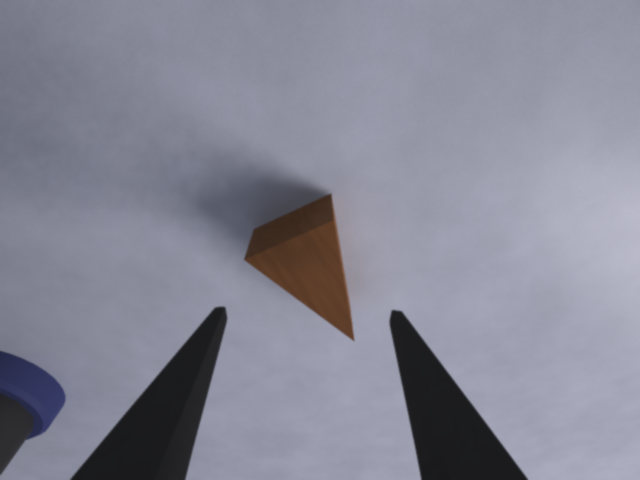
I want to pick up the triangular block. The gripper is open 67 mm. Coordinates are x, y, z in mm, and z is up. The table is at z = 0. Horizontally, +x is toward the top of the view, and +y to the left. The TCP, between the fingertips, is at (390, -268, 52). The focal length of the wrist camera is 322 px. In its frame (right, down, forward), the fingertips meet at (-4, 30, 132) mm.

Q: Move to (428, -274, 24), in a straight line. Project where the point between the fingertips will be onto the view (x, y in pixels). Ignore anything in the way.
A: (323, 200)

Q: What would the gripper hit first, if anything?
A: Nothing
